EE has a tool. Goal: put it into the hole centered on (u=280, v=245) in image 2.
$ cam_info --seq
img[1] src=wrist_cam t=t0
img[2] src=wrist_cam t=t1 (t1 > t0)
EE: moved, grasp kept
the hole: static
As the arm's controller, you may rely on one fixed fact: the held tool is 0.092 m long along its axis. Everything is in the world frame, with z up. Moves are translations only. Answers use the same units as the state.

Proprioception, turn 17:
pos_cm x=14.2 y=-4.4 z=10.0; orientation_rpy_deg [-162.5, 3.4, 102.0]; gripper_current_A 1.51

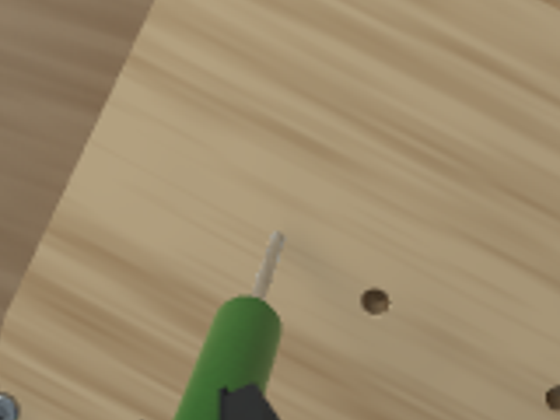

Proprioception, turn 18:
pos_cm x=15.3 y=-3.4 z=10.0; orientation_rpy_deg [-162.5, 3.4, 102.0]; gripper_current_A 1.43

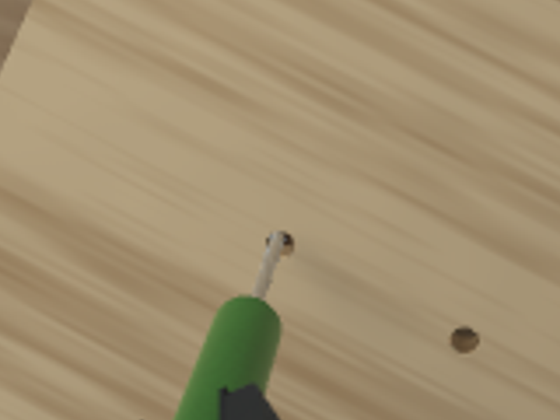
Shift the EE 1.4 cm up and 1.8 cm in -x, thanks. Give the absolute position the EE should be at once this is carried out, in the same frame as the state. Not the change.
x=13.5 y=-3.4 z=11.4
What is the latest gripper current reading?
1.43 A
